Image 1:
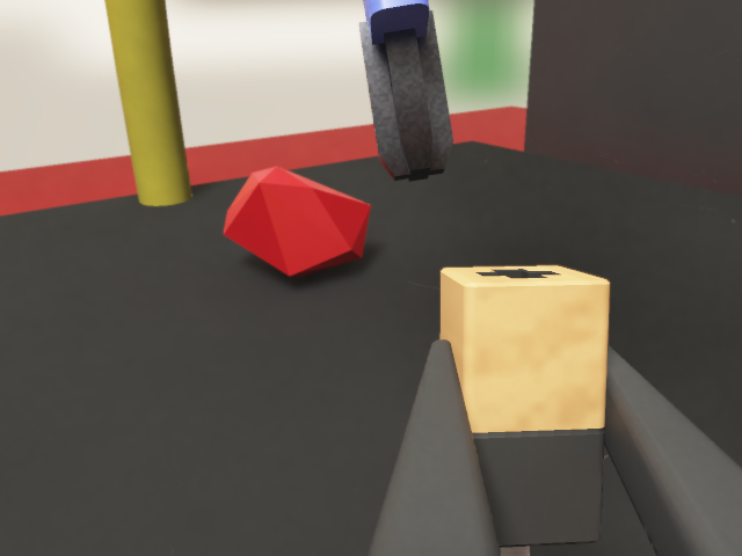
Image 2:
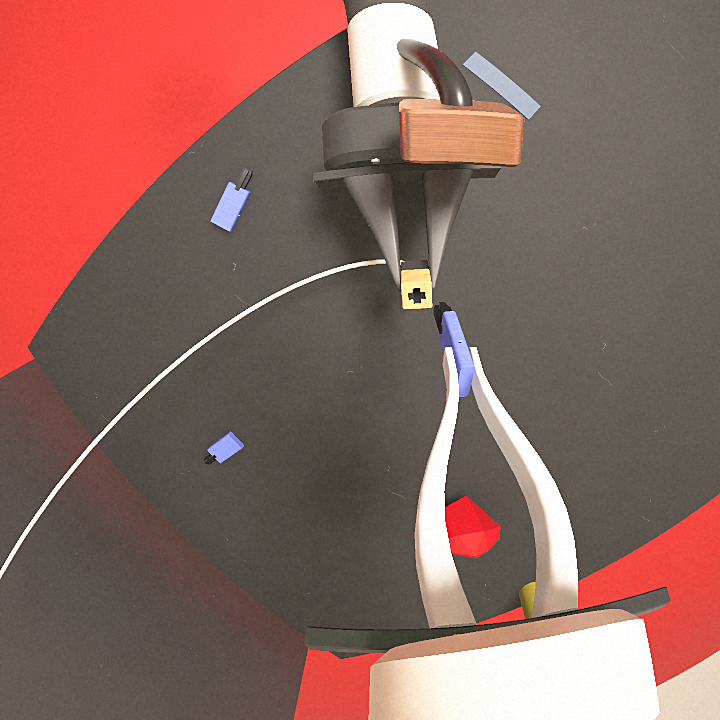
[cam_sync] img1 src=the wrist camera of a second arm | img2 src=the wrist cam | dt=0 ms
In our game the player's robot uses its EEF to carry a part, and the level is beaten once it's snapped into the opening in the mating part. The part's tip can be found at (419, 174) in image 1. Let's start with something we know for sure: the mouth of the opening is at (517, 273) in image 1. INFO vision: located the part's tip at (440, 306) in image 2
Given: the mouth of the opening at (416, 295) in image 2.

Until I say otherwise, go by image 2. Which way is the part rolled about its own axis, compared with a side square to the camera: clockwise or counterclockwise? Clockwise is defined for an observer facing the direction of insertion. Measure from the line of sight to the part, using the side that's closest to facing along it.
Clockwise

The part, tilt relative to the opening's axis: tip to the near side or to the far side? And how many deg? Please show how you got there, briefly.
If it were straight, the part would be seen about 30° from end-on
It's seen about 42° from end-on
Its tail end leans 42 - 30 = 12° to the far side, so its tip points to the near side
Final answer: Near side, 12°
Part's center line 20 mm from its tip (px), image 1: (394, 15)
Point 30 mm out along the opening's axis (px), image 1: (522, 19)
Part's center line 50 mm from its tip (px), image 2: (463, 379)
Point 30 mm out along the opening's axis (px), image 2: (419, 324)
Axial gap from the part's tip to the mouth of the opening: 12.1 mm
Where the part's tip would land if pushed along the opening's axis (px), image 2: (438, 295)
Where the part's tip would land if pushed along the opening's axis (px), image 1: (419, 274)
